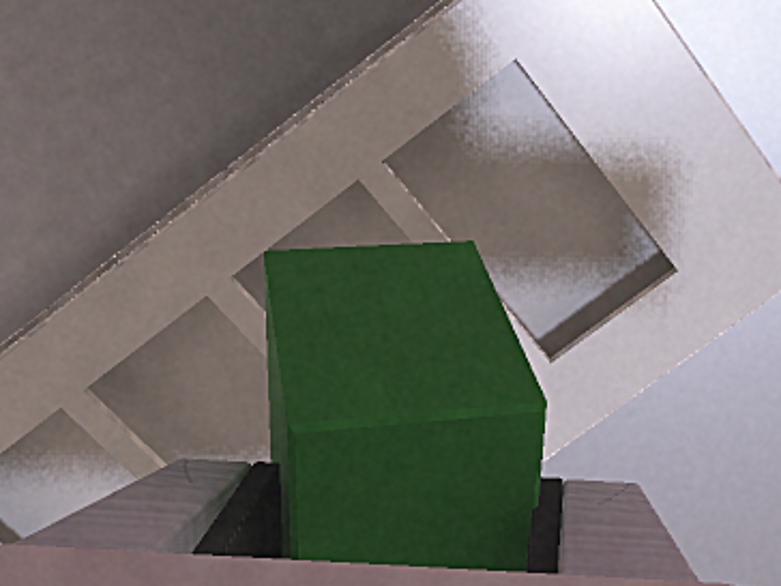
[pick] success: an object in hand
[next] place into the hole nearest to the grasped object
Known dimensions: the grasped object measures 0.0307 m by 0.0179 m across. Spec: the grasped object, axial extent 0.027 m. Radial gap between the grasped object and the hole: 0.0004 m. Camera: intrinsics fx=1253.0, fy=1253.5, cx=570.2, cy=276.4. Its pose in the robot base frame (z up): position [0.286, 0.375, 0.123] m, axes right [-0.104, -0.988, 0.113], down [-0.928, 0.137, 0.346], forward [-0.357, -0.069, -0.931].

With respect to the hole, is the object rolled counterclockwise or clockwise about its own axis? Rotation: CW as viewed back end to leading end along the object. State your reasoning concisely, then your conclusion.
Across its leading end, its midline runs from [273, 400] to [459, 385]
Matched to the hole, that would run from [297, 448] to [441, 337]
So it's rolled about 40° clockwise
So: clockwise
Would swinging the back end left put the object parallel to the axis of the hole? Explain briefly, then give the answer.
Leading end at [368, 393]
20 mm back along its center line: [402, 532]
If it were straight, that would be at [359, 505]
The difference has a component of 45.5 px right
At about 13.02 px/mm, that's 45.5 / 13.02 = 3.5 mm
Its back end leans asin(3.5 / 20) = 10° that way, so its leading end points left
So: yes
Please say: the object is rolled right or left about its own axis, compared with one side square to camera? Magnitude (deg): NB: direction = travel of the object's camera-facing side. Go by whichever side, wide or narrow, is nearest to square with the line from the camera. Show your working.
Across its leading end, its midline runs from [273, 400] to [459, 385]
Square to the camera, that would run from [276, 416] to [458, 370]
So it's rolled about 12° right
So: 12° right
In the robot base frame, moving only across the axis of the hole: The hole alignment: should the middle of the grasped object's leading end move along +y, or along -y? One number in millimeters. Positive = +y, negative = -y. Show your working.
Move right ≈ 1.0 mm, along [-0.22, -0.97, 0.00]
Move farther from the camera ≈ 6.5 mm, along [-0.97, 0.22, 0.00]
y: 1.0 × -0.97 + 6.5 × 0.22 = 0.5 mm
So: 0.5
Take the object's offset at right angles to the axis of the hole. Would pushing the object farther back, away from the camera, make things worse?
No
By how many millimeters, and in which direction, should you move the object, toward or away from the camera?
6.5 mm away from the camera
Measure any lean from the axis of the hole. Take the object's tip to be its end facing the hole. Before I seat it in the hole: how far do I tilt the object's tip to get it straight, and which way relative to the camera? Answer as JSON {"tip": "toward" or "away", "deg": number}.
{"tip": "away", "deg": 7}
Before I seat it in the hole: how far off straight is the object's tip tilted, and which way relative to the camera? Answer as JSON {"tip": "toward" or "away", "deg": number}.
{"tip": "toward", "deg": 7}
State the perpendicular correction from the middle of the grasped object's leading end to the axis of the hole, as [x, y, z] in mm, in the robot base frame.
[-6.5, 0.5, 0.0]
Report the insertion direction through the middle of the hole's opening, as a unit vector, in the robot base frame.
[0.00, 0.00, -1.00]
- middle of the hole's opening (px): [383, 330]
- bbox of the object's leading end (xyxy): [268, 243, 466, 531]
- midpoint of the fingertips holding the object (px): [408, 529]
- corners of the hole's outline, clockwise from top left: [228, 278], [358, 179], [529, 379], [406, 468]
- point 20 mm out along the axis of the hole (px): [378, 406]
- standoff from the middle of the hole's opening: 30.6 mm
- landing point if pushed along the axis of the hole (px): [378, 277]
